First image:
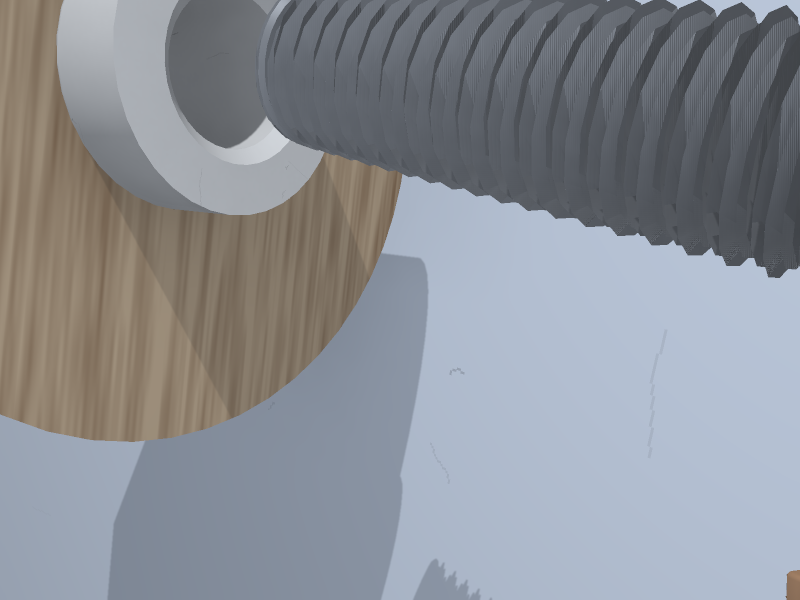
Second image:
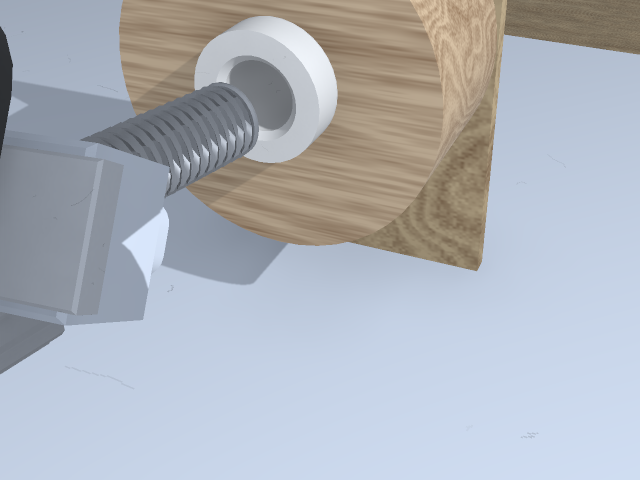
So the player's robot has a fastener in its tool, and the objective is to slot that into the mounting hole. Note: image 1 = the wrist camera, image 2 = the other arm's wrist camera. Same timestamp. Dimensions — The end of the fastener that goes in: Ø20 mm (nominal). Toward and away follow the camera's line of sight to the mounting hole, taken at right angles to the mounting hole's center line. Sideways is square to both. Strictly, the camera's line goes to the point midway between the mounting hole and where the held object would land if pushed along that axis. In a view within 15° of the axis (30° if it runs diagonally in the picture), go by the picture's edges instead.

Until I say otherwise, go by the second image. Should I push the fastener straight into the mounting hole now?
No. Swing the fastener's back end 9.2° down in the image and 5.4° toward the camera, pivoting on its tip. Then guide it straight in.
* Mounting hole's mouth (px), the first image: (243, 70)
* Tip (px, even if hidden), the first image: (316, 65)
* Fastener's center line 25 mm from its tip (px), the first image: (482, 94)
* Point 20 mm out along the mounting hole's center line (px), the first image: (361, 62)
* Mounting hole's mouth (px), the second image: (255, 99)
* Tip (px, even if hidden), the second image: (230, 118)
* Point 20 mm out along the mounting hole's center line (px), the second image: (216, 130)
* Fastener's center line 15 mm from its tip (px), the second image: (190, 137)
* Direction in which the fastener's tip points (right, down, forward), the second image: [0.57, -0.41, 0.71]
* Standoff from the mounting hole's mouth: 1.30 cm
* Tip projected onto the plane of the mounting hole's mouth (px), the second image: (255, 99)
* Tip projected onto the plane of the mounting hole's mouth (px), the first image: (242, 70)
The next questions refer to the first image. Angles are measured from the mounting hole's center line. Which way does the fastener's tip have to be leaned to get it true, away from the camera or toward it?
Toward
